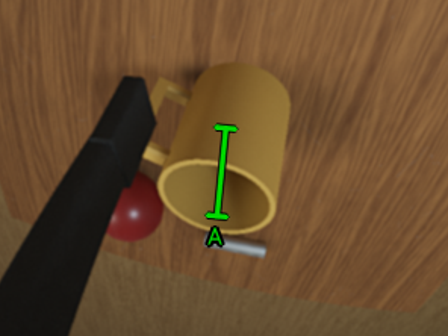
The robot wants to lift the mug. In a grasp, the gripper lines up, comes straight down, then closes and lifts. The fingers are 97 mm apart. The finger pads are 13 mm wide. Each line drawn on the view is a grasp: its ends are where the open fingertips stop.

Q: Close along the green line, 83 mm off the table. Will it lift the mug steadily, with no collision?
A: Yes.
